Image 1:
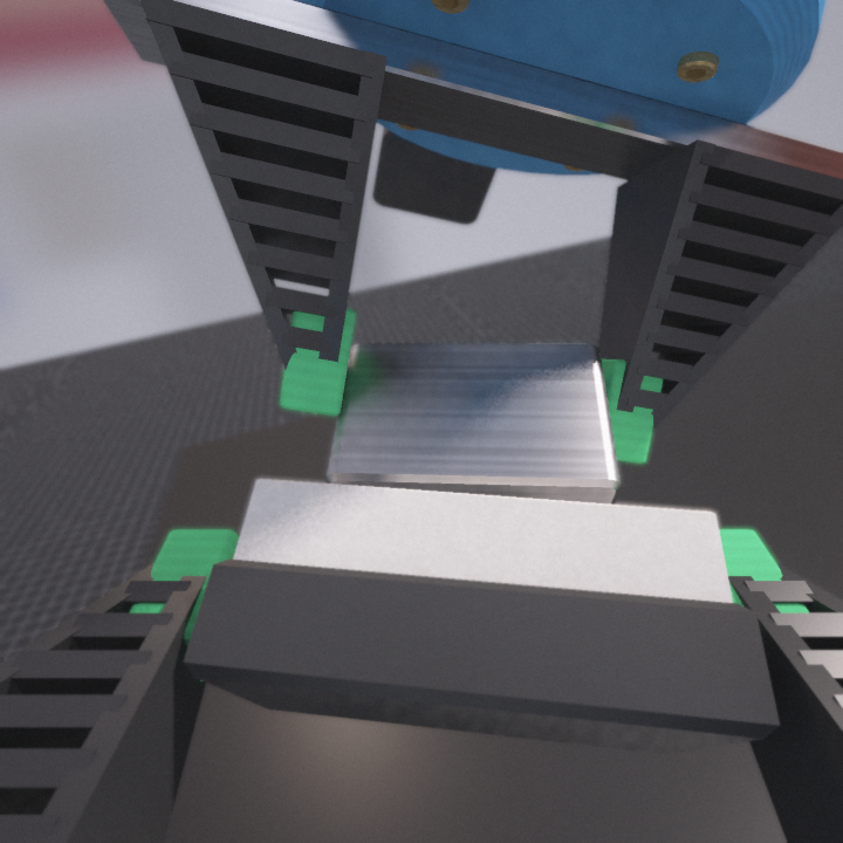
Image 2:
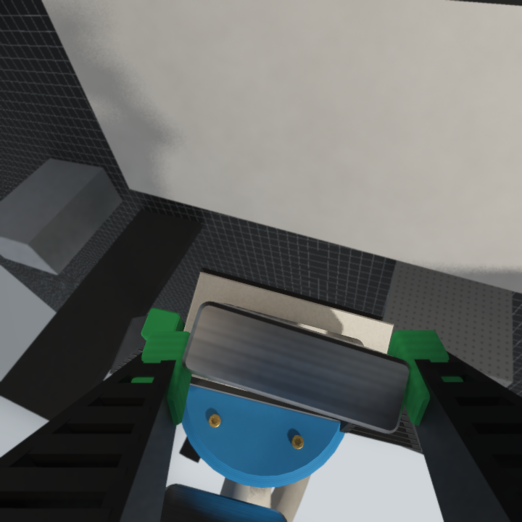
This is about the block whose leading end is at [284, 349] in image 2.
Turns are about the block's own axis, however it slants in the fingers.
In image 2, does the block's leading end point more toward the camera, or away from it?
Away

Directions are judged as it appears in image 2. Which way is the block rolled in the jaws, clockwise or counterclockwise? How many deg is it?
Clockwise, 17°
